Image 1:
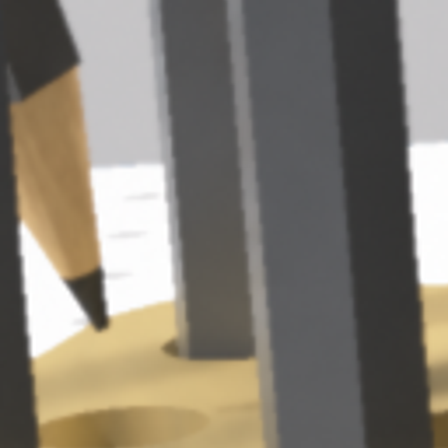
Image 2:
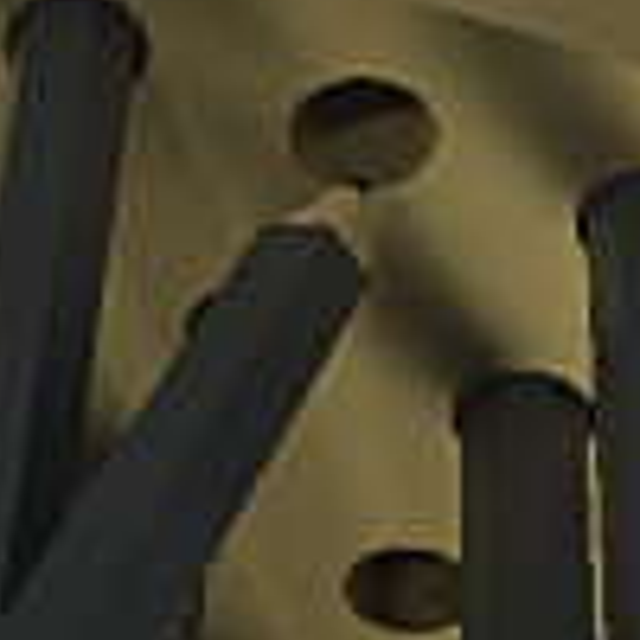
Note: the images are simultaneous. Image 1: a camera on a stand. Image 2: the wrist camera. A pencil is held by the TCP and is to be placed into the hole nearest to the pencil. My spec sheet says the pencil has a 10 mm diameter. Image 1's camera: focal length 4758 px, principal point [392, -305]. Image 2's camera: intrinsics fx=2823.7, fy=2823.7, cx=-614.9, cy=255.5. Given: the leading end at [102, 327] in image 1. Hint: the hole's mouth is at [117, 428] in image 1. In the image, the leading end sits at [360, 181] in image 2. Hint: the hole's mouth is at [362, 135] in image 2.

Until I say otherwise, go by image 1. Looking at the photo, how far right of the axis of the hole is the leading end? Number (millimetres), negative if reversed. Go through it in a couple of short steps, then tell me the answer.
Leading end at [102, 327], hole at [117, 428]
Gap along the axis ≈ 6.3 mm
Pushed straight in, it lands at [111, 428]
Its miss has a component of 6.0 px left
Scale that way ≈ 16.31 px/mm
Offset = 6.0 / 16.31 = 0.4 mm
Answer: -0.4
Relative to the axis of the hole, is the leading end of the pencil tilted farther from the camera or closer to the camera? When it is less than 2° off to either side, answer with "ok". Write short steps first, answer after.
If it were straight, the pencil would be seen about 78° from end-on
It's seen about 67° from end-on
Its back end leans 78 - 67 = 11° closer to the camera, so its leading end points farther from the camera
Answer: farther
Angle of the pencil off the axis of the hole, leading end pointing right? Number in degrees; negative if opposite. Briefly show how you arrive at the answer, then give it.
Leading end at [102, 327]
10 mm back along its center line: [49, 185]
If it were straight, that would be at [89, 167]
The difference has a component of 40.7 px left
At about 16.45 px/mm, that's 40.7 / 16.45 = 2.5 mm
Its back end leans asin(2.5 / 10) = 14° that way, so its leading end points right
Answer: 14
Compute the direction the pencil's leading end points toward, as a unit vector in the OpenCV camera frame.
[0.31, 0.90, 0.30]
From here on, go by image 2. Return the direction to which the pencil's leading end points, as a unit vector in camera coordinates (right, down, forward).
[0.50, -0.42, 0.75]
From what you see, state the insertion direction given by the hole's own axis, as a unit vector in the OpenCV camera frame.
[0.27, -0.65, 0.71]
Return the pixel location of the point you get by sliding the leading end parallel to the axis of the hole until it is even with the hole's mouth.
[362, 131]
